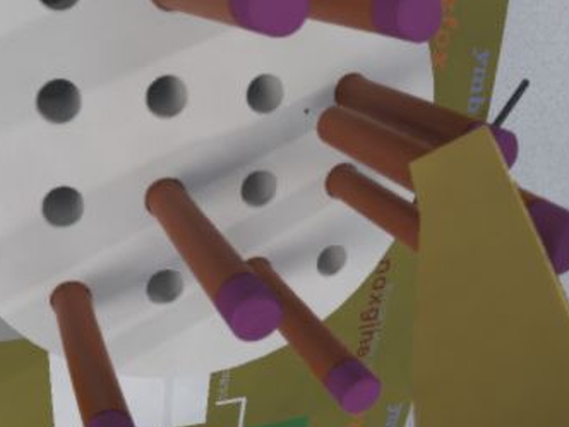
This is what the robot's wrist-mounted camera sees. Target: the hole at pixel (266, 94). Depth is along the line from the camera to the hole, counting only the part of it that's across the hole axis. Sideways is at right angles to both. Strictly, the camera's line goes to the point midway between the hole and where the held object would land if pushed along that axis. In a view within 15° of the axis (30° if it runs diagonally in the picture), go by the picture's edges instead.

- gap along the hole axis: 5.4 mm
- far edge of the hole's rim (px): (282, 102)
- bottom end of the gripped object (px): (305, 110)
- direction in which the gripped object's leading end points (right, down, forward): [-0.43, -0.30, 0.85]

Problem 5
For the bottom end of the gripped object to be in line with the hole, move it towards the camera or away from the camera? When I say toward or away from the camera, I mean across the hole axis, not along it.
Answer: towards

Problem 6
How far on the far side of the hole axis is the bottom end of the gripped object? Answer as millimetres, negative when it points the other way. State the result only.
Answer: 15.3
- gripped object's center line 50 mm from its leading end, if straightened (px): (382, 149)
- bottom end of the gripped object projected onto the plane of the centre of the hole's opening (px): (299, 107)
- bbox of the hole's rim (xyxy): [247, 74, 284, 113]
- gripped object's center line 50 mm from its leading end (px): (382, 149)
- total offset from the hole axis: 15.4 mm
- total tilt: 0 degrees
